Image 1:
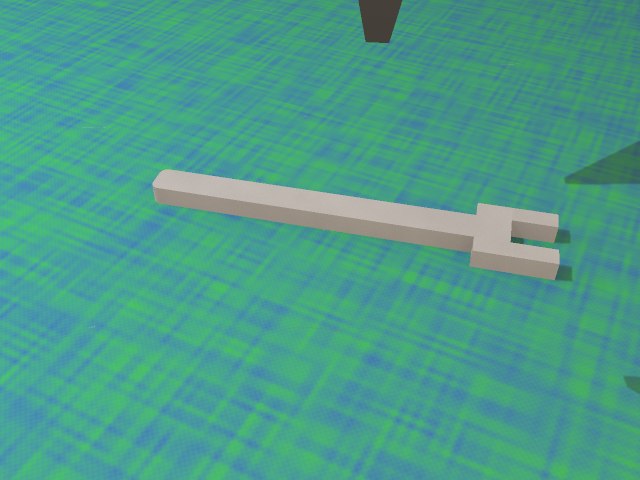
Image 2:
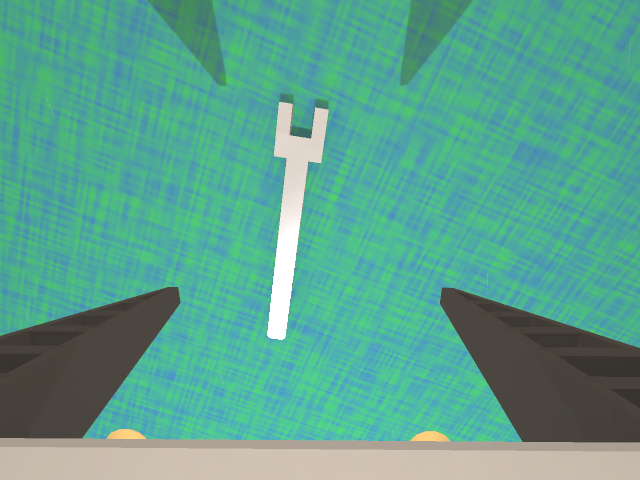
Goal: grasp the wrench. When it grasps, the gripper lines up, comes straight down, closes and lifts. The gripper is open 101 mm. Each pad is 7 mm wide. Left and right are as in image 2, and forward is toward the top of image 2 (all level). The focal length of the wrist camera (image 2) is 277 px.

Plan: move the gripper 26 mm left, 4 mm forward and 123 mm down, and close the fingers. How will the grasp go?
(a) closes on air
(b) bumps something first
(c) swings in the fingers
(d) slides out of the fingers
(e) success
e

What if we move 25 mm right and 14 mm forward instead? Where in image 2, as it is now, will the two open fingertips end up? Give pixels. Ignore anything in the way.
[239, 261] and [512, 261]

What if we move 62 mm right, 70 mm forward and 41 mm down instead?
[336, 116] and [558, 115]

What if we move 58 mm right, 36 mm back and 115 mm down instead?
[325, 269] and [449, 269]

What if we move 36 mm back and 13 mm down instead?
[203, 351] and [420, 352]

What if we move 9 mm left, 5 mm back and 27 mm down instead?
[190, 278] and [399, 278]

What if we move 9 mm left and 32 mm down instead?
[193, 265] and [396, 265]
